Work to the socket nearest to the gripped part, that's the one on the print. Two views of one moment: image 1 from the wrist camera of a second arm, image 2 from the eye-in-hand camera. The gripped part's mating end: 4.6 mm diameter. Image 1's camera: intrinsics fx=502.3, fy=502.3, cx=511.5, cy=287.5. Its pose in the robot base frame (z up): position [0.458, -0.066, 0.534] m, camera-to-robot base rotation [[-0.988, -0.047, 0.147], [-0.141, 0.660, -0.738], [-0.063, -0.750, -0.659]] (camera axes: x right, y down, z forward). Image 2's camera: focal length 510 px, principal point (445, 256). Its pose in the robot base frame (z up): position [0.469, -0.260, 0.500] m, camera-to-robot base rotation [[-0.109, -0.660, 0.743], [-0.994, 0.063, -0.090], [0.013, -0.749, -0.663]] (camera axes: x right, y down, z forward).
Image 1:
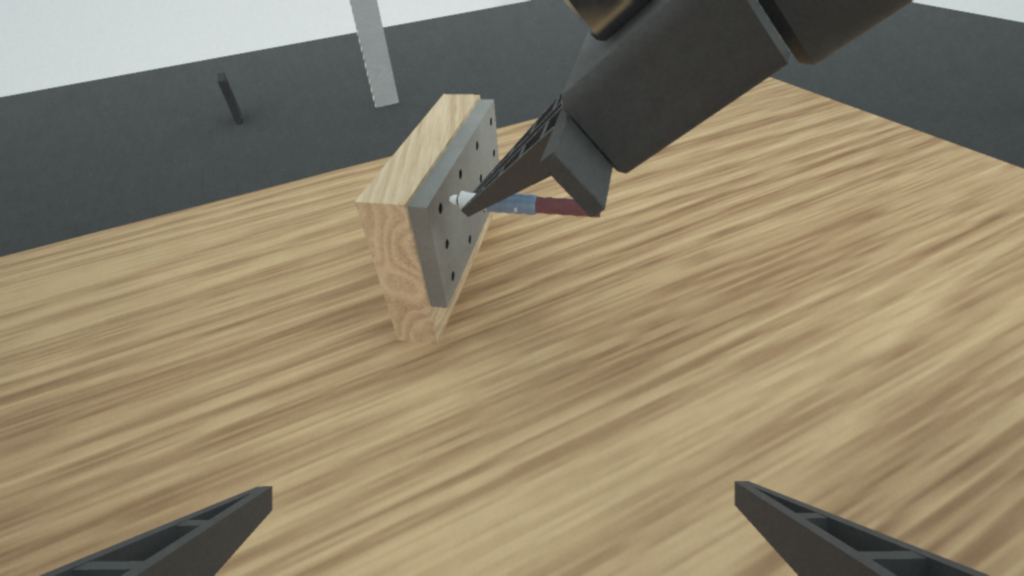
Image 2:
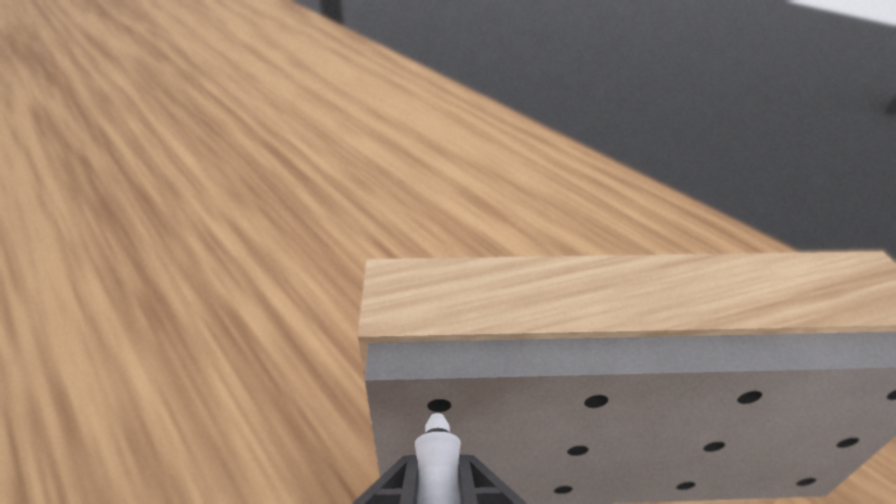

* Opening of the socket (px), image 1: (440, 208)
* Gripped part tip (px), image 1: (450, 199)
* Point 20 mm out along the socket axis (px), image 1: (480, 211)
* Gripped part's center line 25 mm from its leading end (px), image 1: (501, 202)
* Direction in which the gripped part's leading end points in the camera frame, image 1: [-0.97, -0.10, 0.20]
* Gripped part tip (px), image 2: (437, 417)
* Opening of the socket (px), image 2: (439, 405)
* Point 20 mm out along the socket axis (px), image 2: (442, 501)
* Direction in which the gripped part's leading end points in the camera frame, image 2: [-0.03, -0.66, 0.75]
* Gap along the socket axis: 6 mm
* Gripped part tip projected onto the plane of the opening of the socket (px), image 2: (436, 389)
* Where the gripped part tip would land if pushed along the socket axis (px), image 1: (438, 198)
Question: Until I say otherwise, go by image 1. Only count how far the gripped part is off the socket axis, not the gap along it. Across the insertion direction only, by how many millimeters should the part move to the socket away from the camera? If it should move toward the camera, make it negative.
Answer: +4 mm
